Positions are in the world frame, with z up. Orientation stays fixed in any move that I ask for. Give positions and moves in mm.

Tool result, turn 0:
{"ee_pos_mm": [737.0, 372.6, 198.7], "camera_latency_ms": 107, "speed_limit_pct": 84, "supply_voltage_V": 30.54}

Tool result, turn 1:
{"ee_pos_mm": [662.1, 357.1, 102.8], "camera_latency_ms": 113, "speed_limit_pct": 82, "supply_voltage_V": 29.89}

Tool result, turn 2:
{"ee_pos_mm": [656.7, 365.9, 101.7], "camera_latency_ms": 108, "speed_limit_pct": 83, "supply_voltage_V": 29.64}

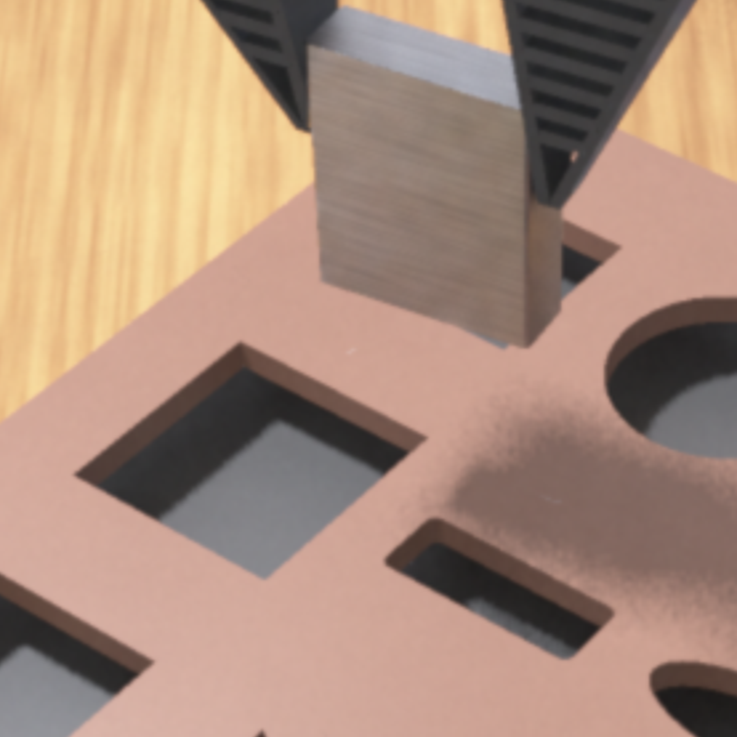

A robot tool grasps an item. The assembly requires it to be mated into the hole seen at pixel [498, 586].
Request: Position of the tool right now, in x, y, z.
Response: [656.7, 365.9, 101.7]
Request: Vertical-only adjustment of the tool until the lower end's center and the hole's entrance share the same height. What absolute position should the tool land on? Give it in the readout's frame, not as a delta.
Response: [656.7, 365.9, 59.1]
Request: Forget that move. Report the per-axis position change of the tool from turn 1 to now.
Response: [-5.4, 8.8, -1.1]
